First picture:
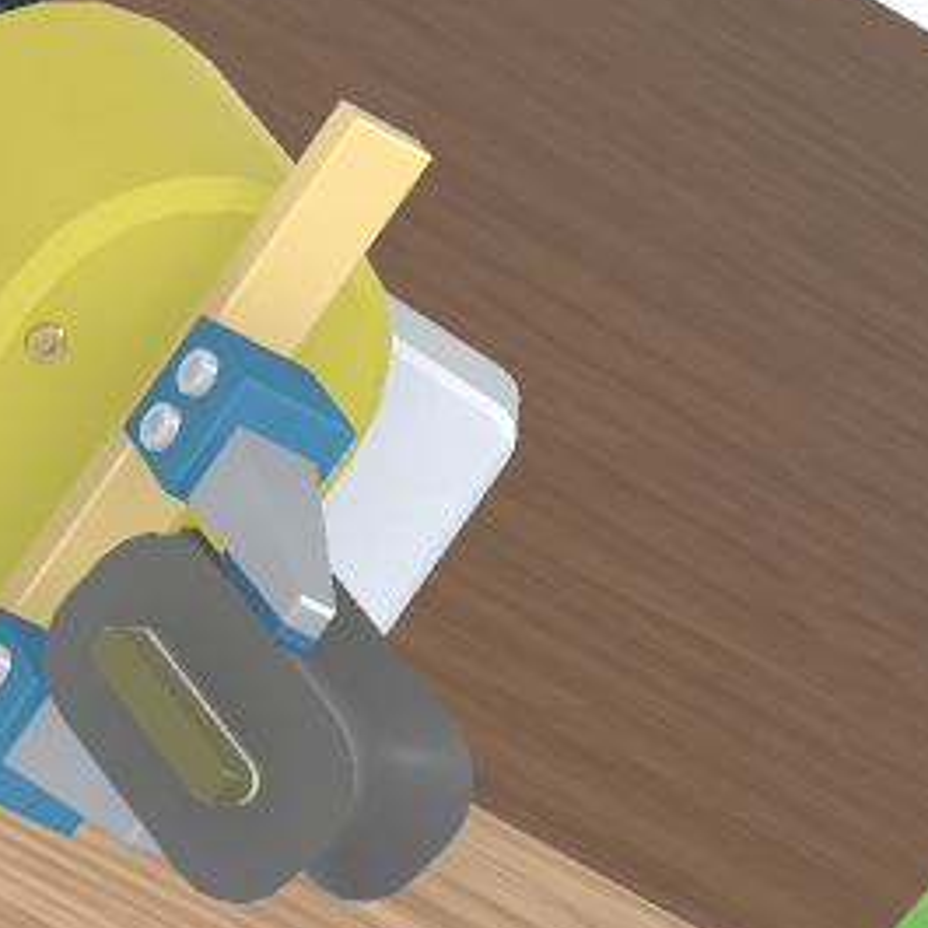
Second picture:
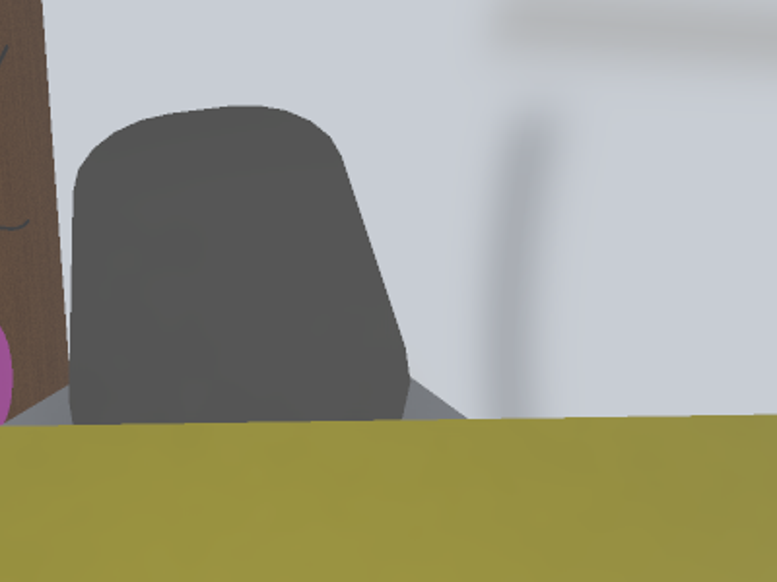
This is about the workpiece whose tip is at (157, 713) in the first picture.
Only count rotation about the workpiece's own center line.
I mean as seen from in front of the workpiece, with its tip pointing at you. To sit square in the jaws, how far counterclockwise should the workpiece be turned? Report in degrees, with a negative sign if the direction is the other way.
9.2
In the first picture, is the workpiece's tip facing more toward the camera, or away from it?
toward
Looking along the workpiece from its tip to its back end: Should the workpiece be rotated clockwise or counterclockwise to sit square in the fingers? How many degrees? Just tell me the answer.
counterclockwise, 9.2 degrees
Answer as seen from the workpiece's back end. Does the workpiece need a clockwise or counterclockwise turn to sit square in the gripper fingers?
clockwise
